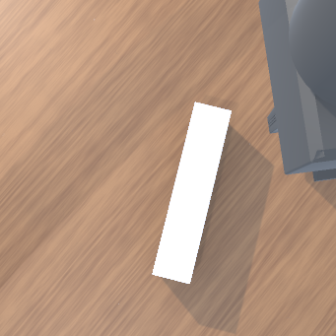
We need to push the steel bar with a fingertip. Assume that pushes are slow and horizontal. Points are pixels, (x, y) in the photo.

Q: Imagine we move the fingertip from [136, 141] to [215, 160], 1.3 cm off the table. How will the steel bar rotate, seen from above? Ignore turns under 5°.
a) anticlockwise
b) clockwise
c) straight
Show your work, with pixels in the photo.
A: In the photo, it goes mostly right.
The center of mass is at [191, 193].
The push's line passes above the center of mass.
Pushing right, above the center of mass, turns it clockwise.
Answer: b
